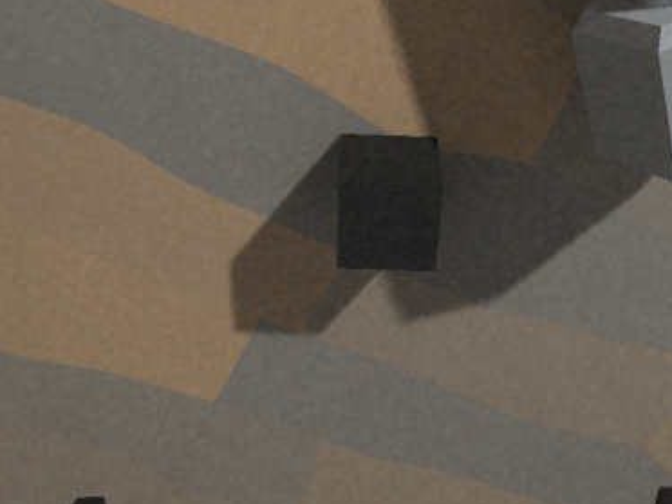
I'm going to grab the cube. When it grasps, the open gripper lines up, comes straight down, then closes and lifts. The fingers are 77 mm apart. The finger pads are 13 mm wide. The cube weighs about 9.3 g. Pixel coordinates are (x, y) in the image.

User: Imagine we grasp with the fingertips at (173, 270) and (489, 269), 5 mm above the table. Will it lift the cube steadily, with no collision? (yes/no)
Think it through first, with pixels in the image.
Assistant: Way in: clear.
Between the pads: nothing. They close 5 mm to the side of it.
Answer: no
